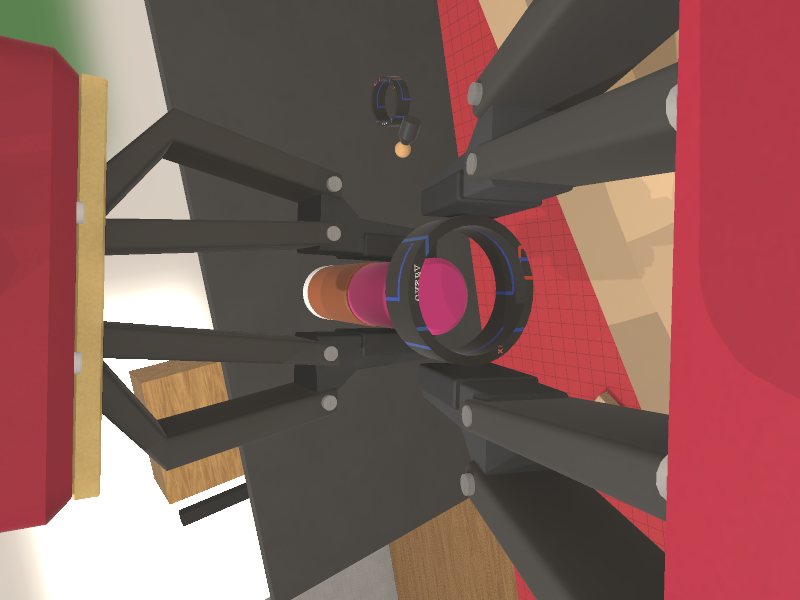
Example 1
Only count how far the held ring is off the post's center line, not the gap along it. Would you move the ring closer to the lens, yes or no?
No
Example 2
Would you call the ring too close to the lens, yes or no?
Yes
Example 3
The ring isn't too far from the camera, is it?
No, it isn't.
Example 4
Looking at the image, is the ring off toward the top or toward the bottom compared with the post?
It's off toward the top of the image.
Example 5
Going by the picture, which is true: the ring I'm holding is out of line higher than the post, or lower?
higher
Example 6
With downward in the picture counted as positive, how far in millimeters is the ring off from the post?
-2.1 mm
